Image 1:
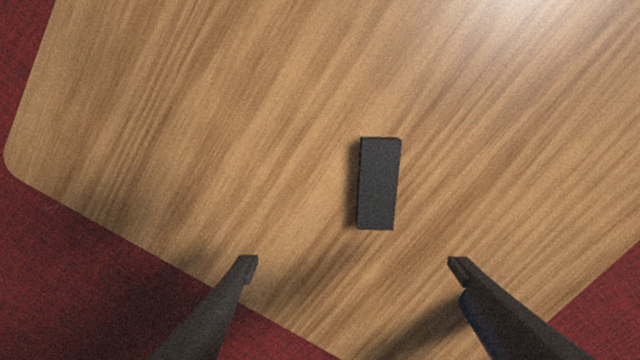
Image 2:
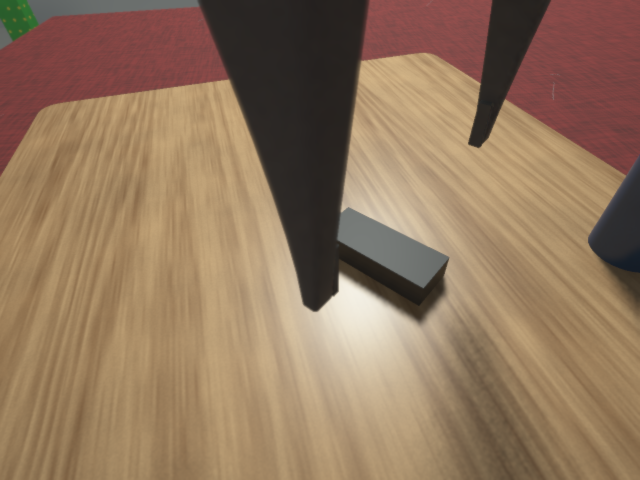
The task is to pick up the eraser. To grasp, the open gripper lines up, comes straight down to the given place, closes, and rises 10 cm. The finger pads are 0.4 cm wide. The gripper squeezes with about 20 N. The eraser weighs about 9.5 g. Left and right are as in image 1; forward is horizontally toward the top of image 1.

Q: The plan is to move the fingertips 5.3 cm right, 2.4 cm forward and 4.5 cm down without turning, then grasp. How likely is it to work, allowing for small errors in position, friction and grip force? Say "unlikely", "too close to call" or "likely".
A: unlikely

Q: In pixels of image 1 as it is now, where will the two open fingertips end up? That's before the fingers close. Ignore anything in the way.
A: (370, 178) and (519, 178)

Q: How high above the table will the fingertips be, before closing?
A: 0.7 cm

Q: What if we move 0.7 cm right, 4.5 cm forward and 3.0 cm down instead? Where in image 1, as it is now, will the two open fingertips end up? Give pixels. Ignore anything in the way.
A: (282, 144) and (449, 144)

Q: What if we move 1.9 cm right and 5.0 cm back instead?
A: (304, 350) and (474, 353)

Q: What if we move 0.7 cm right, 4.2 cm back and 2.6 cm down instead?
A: (285, 299) and (432, 301)

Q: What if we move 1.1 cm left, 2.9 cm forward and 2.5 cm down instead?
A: (243, 178) and (410, 178)
